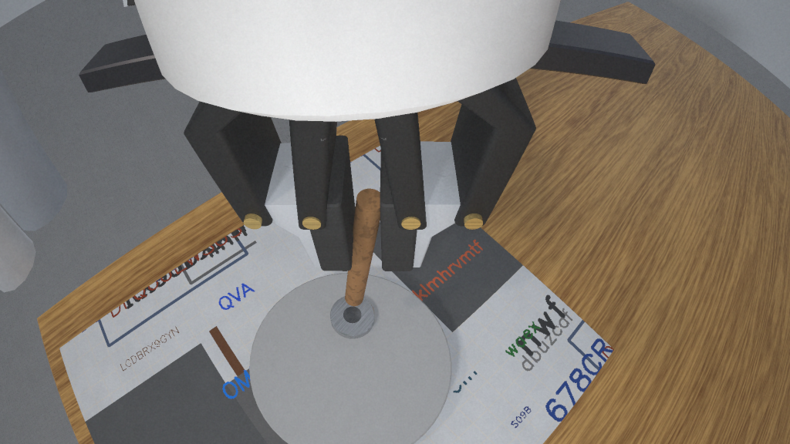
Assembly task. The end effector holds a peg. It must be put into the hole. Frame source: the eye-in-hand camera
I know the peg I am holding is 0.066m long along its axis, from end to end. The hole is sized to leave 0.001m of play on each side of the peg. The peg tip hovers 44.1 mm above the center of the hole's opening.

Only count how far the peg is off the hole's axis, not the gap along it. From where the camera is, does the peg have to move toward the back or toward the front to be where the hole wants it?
back

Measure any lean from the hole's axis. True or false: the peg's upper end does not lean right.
false

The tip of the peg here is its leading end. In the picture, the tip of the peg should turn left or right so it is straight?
right

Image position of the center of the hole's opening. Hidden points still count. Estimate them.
(352, 314)

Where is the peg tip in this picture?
(354, 297)

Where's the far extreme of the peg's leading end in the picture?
(353, 289)

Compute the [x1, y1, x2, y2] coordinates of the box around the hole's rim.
[343, 306, 361, 323]

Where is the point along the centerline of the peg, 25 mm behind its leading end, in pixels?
(358, 269)

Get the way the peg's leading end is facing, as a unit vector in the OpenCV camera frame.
[-0.14, 0.58, 0.80]

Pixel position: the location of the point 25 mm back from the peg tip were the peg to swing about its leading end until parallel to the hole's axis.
(352, 268)

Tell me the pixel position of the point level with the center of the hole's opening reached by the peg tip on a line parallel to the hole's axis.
(355, 333)
